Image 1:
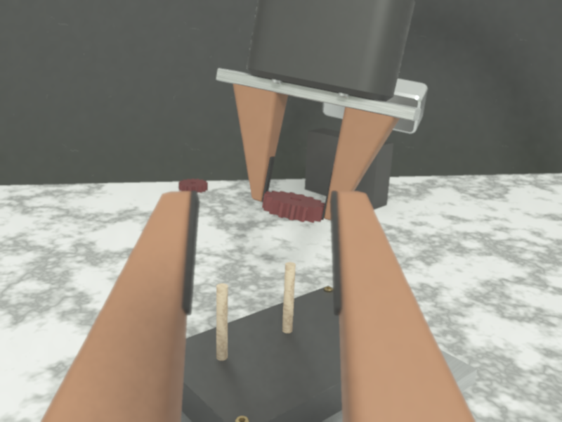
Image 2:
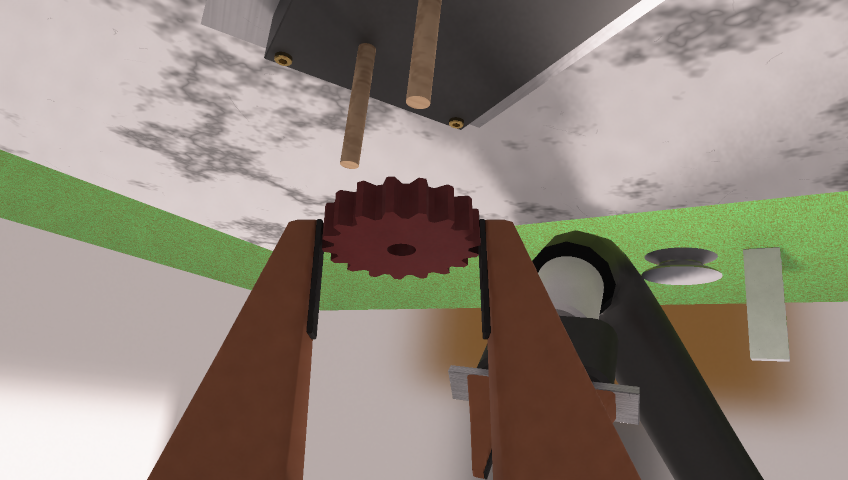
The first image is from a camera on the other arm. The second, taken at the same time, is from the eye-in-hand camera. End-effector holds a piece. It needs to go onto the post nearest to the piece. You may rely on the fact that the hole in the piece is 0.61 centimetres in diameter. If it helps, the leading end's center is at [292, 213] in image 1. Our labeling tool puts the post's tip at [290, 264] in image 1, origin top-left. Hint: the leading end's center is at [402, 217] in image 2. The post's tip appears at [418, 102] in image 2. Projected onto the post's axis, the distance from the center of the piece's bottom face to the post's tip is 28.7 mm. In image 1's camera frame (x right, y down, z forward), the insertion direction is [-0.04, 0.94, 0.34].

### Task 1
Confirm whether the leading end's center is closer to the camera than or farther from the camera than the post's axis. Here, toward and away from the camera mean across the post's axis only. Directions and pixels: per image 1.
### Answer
farther
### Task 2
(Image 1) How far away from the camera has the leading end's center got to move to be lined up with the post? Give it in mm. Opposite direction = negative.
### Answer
-1.3
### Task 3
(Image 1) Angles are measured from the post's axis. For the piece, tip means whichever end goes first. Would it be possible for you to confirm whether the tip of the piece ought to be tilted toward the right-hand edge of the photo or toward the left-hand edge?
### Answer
It ought to be tilted toward the right-hand edge.
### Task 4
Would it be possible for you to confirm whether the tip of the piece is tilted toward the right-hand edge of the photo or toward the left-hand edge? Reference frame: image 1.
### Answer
It is tilted toward the left-hand edge.
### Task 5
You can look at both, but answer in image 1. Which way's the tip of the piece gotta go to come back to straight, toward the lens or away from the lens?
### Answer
Away
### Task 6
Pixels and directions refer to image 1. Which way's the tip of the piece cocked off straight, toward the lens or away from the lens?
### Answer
Toward
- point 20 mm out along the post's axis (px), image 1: [292, 229]
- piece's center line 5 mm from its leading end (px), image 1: [294, 203]
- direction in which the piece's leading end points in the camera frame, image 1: [-0.19, 0.96, 0.23]
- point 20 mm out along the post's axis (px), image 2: [408, 182]
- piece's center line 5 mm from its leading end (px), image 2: [401, 238]
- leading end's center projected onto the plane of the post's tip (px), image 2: [416, 99]
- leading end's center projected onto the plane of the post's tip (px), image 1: [290, 263]
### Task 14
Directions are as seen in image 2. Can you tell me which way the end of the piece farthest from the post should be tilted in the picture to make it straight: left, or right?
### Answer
Left
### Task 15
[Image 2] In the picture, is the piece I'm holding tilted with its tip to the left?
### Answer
Yes
